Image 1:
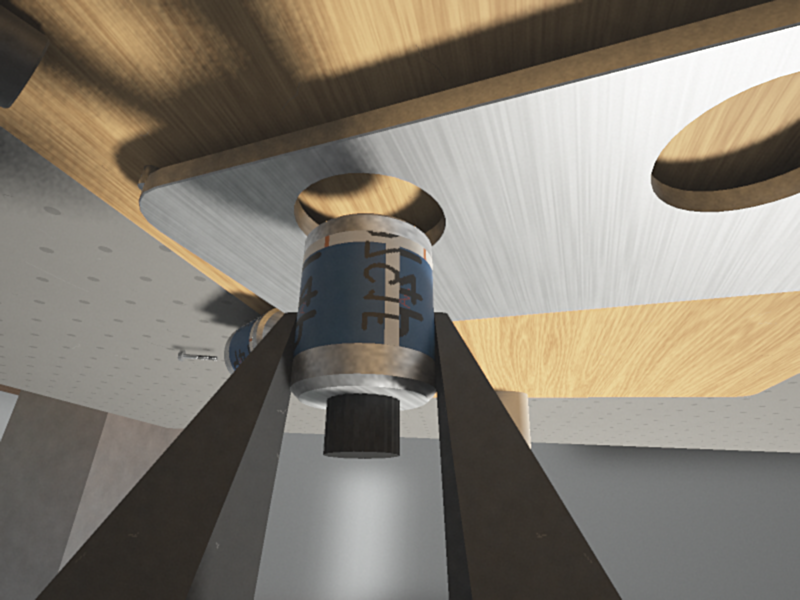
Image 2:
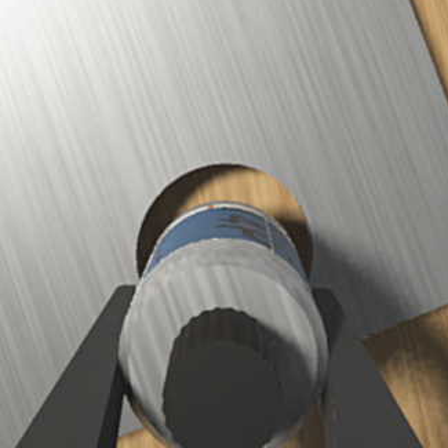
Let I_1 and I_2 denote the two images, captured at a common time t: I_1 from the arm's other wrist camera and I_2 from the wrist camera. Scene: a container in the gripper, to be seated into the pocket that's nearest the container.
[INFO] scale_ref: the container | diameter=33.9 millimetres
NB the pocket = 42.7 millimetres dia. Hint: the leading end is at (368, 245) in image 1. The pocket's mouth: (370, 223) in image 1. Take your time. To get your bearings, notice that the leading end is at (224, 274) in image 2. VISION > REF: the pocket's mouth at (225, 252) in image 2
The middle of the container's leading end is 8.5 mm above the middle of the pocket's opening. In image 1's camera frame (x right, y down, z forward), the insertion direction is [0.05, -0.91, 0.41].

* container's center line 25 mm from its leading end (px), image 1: (365, 332)
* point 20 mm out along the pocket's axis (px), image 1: (364, 286)
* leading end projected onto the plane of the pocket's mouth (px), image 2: (223, 262)
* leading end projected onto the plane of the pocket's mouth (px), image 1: (371, 218)

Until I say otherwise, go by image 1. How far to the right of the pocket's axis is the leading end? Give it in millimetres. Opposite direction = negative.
0

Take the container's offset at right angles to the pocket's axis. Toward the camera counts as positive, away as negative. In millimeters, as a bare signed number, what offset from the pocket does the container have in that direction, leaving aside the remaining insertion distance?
2

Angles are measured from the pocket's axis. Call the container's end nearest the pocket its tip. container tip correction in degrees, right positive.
3
